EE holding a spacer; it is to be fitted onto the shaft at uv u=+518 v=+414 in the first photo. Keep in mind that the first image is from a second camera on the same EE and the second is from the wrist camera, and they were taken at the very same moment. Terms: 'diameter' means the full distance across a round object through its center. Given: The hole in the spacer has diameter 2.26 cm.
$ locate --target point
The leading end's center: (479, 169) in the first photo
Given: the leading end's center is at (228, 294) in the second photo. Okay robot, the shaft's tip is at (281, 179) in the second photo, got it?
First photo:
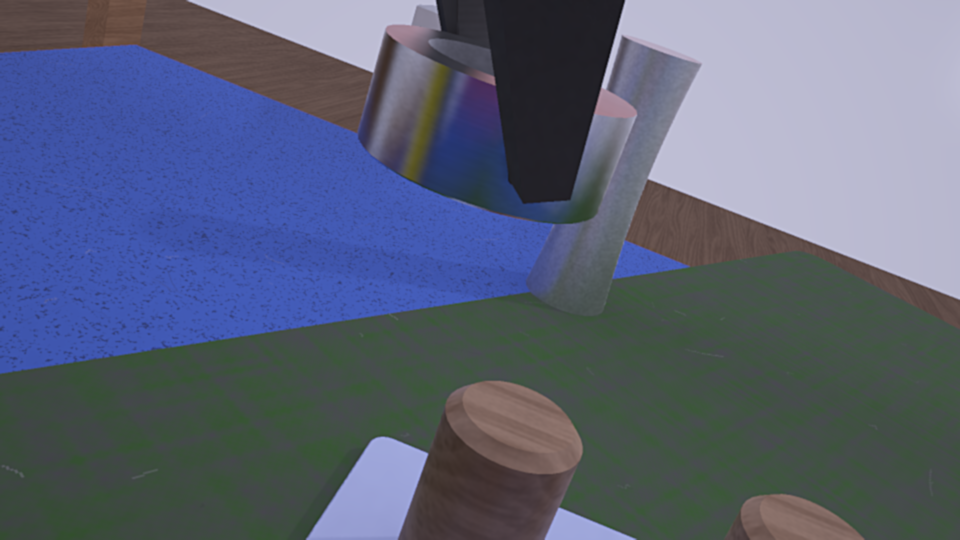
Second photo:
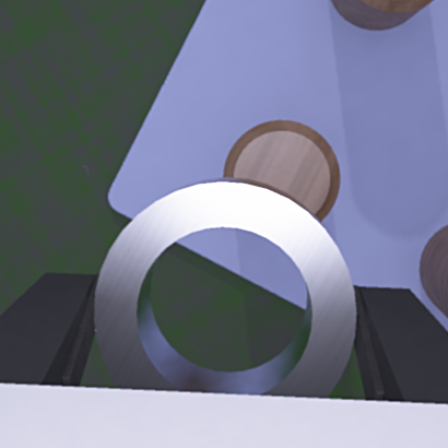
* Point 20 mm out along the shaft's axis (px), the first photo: (565, 296)
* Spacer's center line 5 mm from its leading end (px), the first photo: (491, 134)
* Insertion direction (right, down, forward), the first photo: [-0.31, 0.88, 0.36]
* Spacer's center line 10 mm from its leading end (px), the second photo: (225, 308)
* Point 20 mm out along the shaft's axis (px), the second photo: (284, 186)
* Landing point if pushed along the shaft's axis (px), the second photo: (235, 261)
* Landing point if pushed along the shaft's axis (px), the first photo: (412, 369)
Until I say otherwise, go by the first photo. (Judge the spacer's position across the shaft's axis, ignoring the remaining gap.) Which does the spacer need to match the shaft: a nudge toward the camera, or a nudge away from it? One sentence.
It needs a nudge toward the camera.
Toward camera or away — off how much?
1.6 mm away from the camera.
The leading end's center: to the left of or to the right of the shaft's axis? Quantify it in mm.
16.9 mm left
